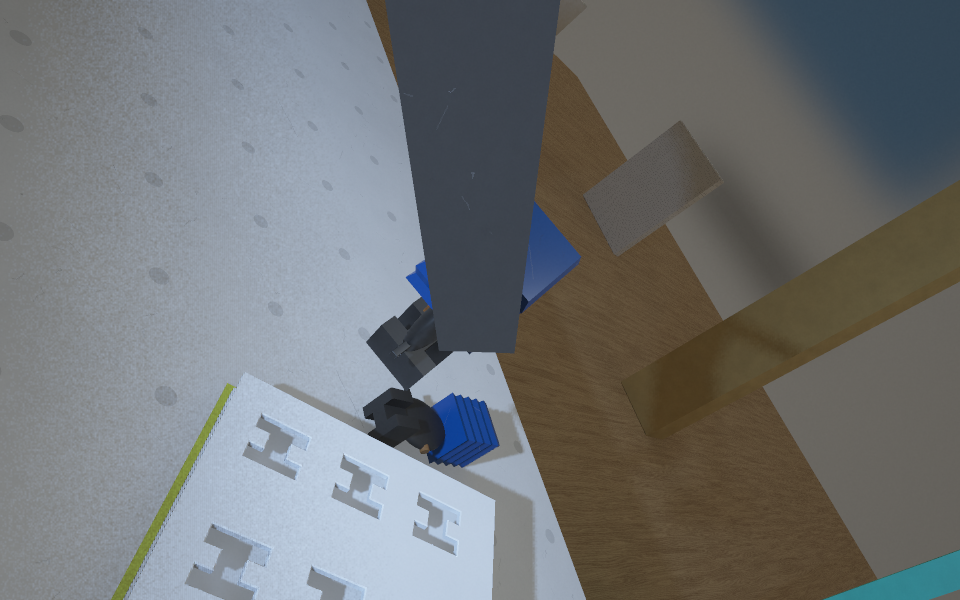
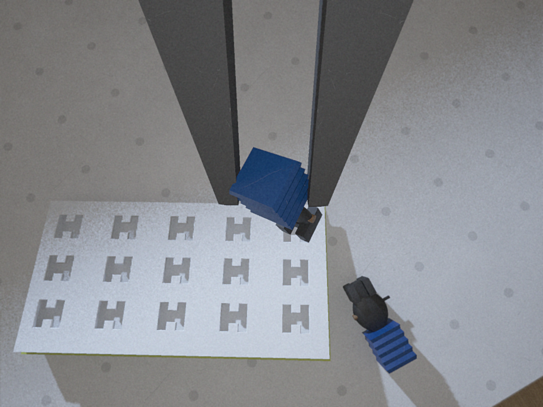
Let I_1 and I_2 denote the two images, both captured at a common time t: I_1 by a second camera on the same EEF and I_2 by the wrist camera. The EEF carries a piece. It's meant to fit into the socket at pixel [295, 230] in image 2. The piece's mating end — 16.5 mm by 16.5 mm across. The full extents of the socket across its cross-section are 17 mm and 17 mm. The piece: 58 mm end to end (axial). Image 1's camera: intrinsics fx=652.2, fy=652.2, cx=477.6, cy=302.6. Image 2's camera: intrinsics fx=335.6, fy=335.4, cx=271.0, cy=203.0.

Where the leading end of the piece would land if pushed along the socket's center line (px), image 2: [296, 245]
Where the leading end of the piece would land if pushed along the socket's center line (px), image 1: [310, 460]
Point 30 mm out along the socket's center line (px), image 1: [325, 388]
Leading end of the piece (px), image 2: [302, 223]
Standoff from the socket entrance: 55.8 mm
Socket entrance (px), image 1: [278, 445]
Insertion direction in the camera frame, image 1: [-0.59, 0.64, 0.49]
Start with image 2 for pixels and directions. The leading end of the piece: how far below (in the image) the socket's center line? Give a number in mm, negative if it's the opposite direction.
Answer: 10.8
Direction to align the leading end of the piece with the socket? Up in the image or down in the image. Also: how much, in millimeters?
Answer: 10.8 mm up
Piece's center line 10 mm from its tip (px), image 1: [421, 336]
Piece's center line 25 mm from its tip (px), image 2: [288, 206]
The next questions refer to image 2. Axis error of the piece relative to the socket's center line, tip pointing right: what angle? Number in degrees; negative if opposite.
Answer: 19
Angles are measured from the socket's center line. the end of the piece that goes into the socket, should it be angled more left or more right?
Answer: left
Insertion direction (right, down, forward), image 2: [0.01, 0.32, 0.95]
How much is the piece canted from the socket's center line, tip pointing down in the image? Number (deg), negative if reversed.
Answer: 4
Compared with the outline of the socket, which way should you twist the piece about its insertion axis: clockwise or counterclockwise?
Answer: Twist it counterclockwise.
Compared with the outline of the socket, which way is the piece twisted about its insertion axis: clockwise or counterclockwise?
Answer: It's twisted clockwise.
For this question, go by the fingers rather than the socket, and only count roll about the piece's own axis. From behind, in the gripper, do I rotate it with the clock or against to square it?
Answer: against
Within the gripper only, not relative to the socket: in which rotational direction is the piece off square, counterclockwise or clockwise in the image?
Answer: Clockwise
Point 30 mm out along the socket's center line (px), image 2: [298, 217]
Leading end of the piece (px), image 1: [405, 351]
